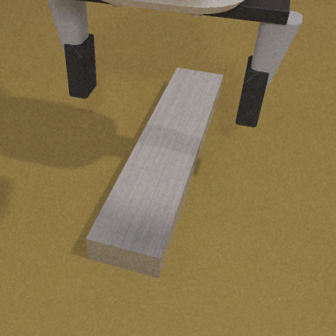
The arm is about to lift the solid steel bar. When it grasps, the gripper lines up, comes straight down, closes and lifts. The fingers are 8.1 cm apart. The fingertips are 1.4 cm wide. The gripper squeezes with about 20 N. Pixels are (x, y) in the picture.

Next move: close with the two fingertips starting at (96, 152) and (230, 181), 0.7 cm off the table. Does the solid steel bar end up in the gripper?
Yes.
